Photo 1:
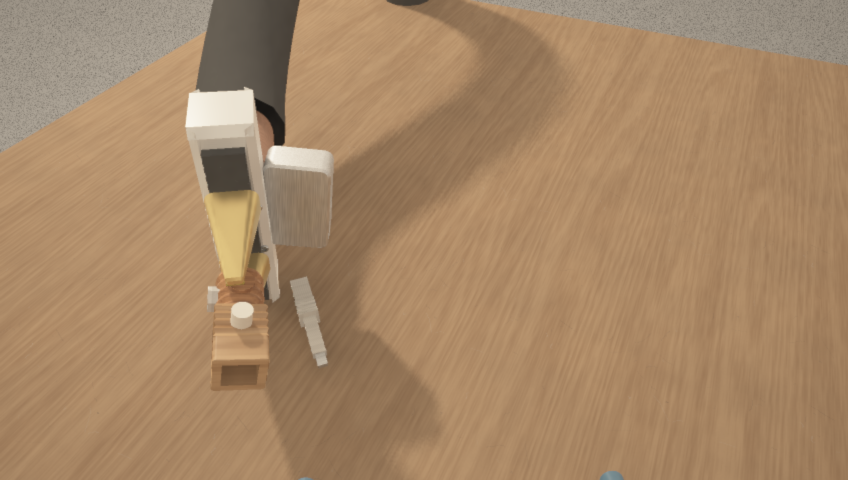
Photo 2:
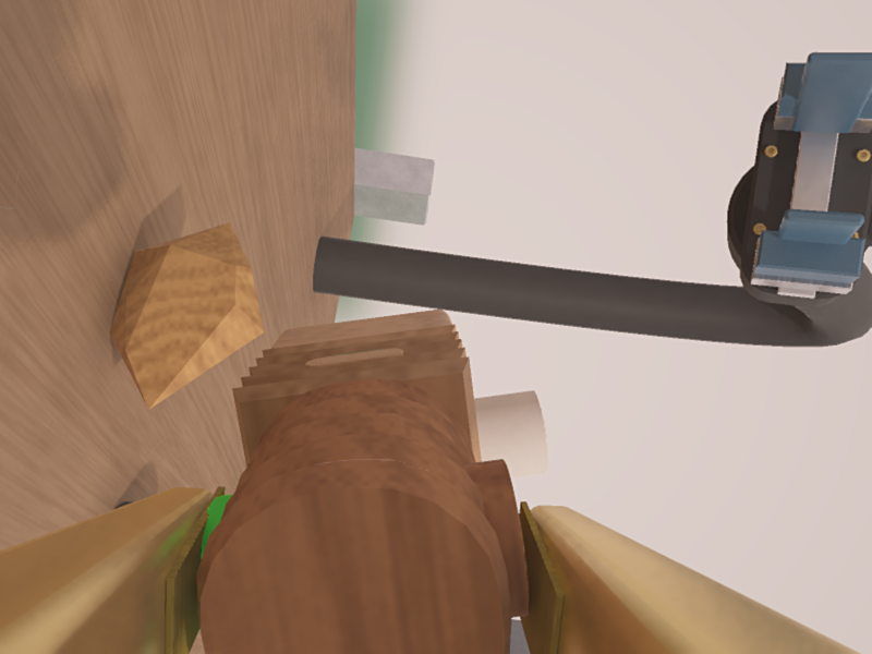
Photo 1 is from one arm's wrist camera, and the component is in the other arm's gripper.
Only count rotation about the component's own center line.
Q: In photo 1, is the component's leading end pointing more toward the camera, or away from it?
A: toward

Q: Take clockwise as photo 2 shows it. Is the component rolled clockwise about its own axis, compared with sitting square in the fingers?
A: no

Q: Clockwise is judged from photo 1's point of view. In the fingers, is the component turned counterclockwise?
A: no

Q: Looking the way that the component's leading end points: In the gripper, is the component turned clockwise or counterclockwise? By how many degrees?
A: counterclockwise, 11°

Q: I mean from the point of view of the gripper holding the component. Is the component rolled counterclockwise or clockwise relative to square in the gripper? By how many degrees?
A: counterclockwise, 11°
